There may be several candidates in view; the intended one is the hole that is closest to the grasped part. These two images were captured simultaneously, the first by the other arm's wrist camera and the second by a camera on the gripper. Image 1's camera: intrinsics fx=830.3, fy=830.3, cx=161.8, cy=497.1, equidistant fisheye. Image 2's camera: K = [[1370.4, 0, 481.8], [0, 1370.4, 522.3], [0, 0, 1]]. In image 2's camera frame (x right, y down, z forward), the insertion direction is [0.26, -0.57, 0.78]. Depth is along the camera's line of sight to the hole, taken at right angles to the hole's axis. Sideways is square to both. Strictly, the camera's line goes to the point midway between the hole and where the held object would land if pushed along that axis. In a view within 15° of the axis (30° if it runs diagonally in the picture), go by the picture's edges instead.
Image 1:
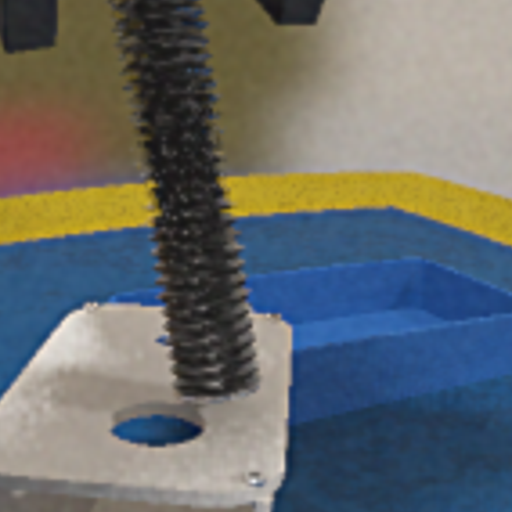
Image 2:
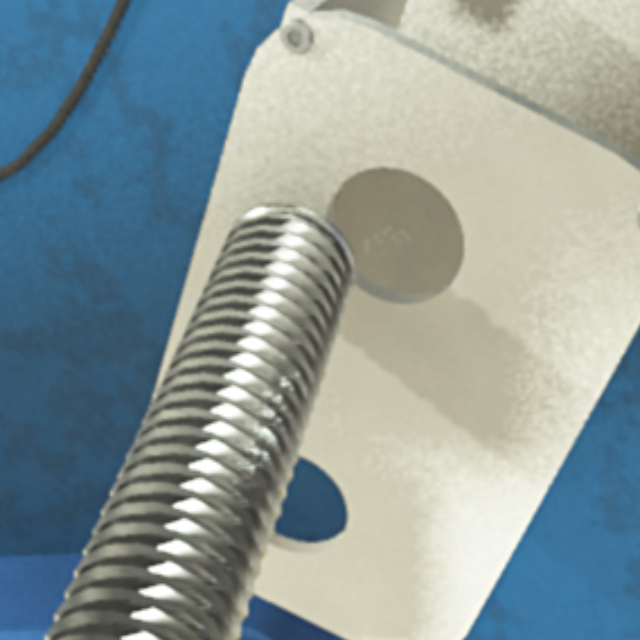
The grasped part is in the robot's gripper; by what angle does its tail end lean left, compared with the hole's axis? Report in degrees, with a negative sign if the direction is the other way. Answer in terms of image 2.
-12

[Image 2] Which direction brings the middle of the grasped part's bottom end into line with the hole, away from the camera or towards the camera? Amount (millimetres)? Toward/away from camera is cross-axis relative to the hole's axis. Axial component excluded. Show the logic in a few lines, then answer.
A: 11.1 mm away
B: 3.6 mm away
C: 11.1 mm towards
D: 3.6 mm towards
Image 2: tip at (292, 257), hole at (394, 237)
Image 1: tip at (218, 391), hole at (157, 423)
Let g be the gap along the axis, d the offset away from image 2's camera, and s the offset to the right in image 2
s ≈ -9.5 mm
In image 2 it looks 11.6 mm out along the axis: 0.51 g + 0.86 d + 0.04 s = 11.6
In image 1 it looks 6.9 mm out along the axis: 0.9 g + 0.4 d + 0.19 s = 6.9
Solving: g = 4.7 mm, d = 11.1 mm
=> C

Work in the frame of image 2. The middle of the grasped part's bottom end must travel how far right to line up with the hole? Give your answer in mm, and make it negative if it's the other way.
+9.5

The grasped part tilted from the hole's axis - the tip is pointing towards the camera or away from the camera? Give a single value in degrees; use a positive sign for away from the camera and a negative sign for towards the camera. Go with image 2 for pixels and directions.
-4

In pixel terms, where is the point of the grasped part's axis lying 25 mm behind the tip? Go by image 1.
(201, 279)

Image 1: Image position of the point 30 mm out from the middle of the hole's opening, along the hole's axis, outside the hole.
(157, 288)

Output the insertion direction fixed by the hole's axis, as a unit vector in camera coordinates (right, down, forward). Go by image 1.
[0.00, 0.85, 0.52]

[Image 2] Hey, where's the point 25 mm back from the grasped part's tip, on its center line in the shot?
(249, 367)

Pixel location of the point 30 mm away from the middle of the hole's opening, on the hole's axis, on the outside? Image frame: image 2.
(321, 332)

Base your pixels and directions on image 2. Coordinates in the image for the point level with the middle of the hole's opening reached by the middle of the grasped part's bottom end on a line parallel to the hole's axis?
(304, 244)

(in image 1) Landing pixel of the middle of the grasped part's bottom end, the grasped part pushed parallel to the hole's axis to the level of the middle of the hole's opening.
(217, 411)
